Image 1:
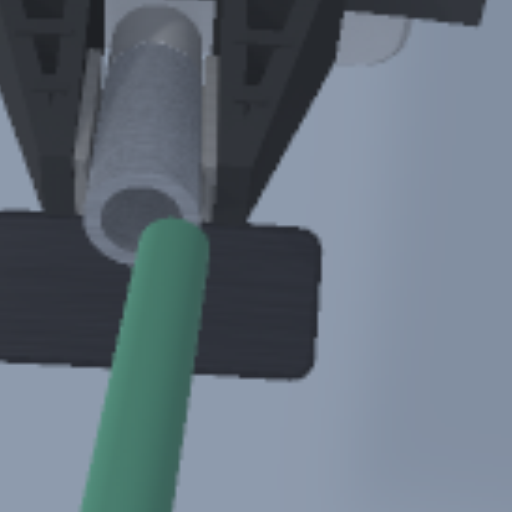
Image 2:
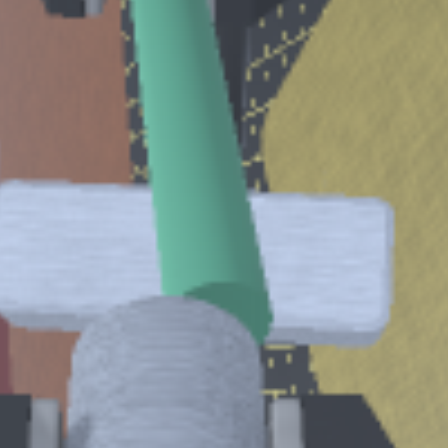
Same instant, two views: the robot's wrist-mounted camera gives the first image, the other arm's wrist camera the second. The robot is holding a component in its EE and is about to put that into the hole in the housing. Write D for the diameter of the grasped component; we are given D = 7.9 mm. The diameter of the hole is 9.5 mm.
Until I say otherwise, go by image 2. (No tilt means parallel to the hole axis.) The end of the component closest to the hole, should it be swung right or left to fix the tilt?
It should be swung left.

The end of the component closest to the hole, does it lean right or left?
It leans right.

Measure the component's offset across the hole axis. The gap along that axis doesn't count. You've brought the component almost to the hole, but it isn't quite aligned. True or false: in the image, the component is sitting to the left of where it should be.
False

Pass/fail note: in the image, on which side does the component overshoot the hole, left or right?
Right
